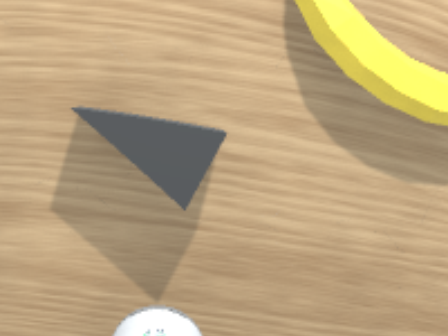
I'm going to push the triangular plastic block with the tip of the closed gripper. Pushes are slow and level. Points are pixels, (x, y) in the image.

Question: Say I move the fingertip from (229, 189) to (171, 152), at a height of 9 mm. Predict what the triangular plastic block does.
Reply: It slides along with almost no turn.
